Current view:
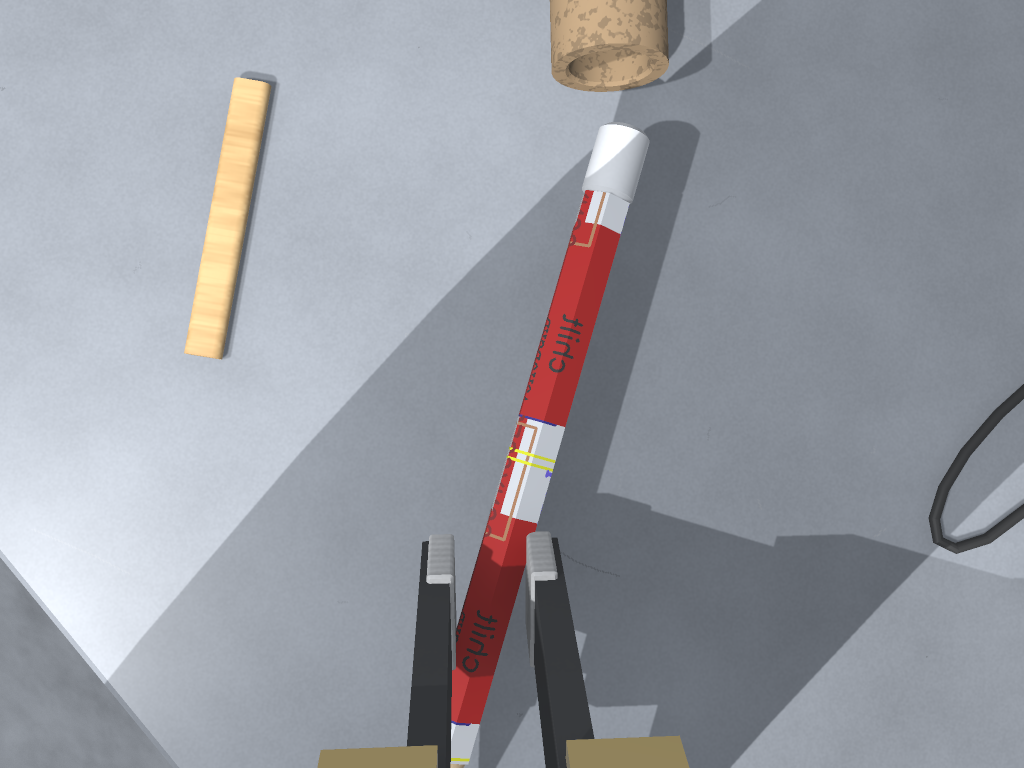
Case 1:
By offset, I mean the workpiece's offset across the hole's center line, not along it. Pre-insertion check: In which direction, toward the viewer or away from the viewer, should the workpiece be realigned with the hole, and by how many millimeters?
Away from the viewer, 4.9 mm
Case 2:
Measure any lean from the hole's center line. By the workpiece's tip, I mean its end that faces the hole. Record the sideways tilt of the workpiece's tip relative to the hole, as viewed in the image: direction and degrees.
Right, 17°
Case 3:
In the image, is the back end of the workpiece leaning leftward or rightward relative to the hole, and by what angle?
Leftward, 17°
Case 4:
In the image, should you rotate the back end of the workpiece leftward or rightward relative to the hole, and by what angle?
Rightward, 17°
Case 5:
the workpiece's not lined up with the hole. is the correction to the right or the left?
to the left
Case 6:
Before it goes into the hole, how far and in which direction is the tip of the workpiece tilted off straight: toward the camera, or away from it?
3° away from the camera
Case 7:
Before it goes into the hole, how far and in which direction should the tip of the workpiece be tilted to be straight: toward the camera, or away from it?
3° toward the camera
